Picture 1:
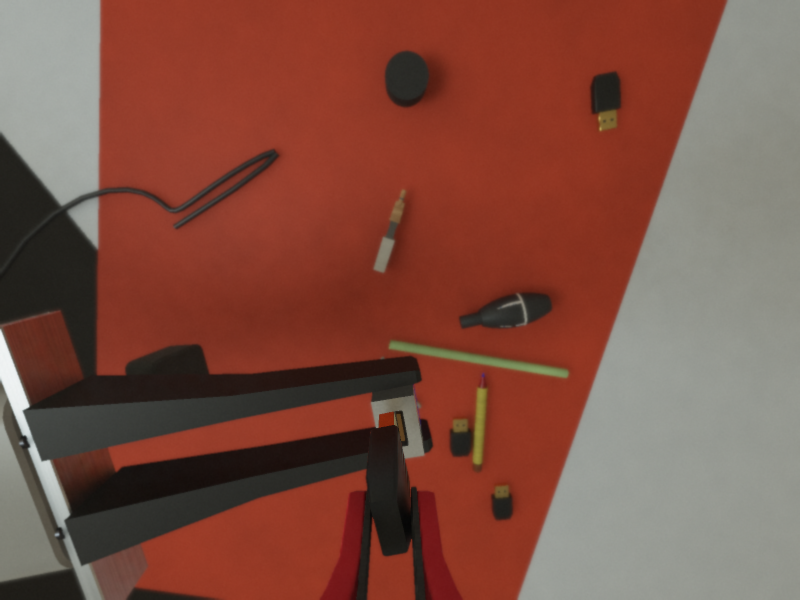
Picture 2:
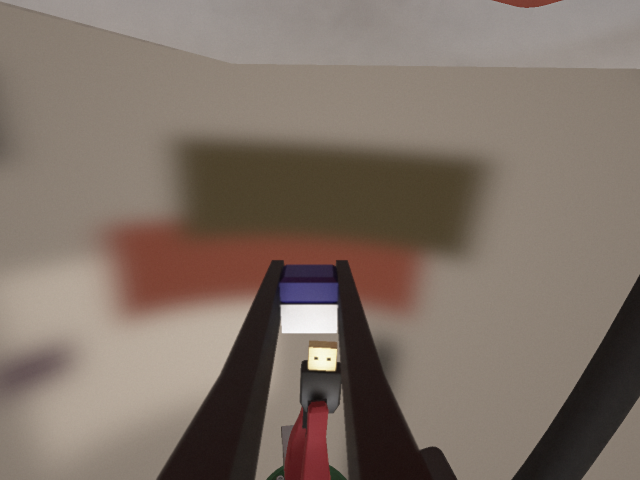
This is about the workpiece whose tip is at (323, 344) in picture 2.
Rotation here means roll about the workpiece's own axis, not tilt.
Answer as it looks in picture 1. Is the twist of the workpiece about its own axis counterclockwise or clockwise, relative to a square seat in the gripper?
counterclockwise
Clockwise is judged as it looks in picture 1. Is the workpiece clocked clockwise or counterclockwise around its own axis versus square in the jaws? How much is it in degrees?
counterclockwise, 12 degrees
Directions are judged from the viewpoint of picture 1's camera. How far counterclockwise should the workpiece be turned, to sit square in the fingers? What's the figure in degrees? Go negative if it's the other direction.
-12
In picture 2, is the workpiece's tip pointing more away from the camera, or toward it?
toward
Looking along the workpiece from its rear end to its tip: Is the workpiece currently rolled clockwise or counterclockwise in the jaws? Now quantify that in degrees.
counterclockwise, 12 degrees
